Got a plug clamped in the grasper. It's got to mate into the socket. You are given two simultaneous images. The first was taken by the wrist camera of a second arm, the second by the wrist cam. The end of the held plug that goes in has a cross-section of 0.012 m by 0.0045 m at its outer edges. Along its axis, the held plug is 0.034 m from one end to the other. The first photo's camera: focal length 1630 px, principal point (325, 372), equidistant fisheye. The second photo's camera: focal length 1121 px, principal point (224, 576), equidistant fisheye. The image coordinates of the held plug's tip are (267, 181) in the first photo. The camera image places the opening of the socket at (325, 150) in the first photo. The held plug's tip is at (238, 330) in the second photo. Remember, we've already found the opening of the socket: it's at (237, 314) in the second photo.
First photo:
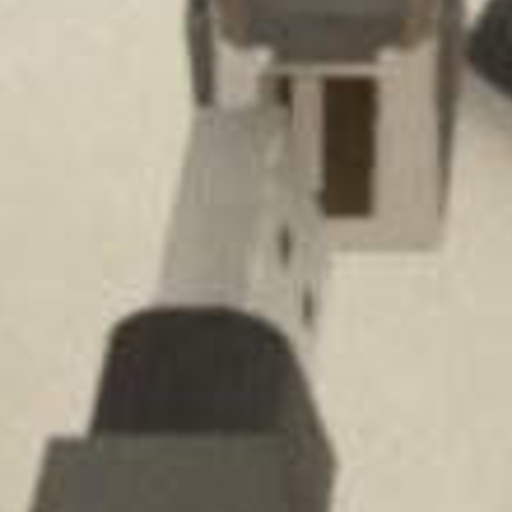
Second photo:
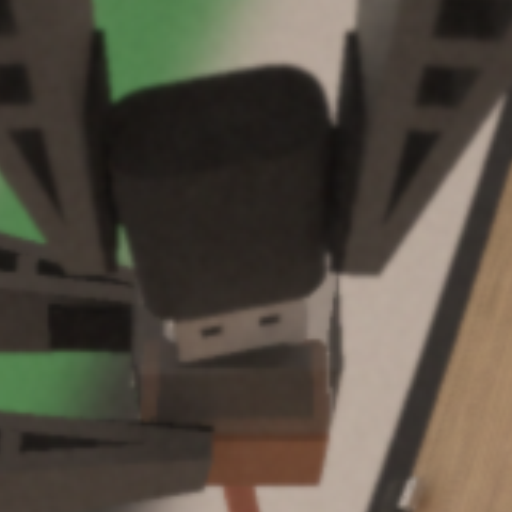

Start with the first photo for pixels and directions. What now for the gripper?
Tilt the plug's back end 7° right and 3° away from the camera, pivoting on its tip. Twist it 11° clockwise, as seen from its back end. Move the plug 0.003 m right. Then push it straight in.
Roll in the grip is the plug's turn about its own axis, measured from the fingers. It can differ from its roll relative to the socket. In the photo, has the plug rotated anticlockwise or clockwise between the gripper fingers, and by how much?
It has rotated 11° anticlockwise between the fingers.
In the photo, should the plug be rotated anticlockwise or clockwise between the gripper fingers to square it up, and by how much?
It should be rotated 11° clockwise between the fingers.
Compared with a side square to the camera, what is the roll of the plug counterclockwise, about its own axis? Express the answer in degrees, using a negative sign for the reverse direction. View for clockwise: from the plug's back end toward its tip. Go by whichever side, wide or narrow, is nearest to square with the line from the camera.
19
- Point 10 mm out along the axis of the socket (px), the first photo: (325, 328)
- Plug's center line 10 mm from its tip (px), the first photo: (236, 355)
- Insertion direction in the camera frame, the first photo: [0.00, -0.89, 0.45]
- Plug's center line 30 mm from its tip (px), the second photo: (220, 154)
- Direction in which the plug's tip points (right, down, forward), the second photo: [0.05, 0.21, 0.98]
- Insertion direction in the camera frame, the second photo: [0.00, 0.33, 0.94]
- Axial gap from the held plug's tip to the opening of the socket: 0.002 m
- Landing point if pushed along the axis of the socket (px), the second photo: (238, 339)
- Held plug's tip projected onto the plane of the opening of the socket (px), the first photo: (268, 151)
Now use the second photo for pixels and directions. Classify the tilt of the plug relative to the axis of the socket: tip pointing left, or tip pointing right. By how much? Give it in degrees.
Right, 3°
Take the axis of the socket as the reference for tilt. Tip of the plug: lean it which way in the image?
Left
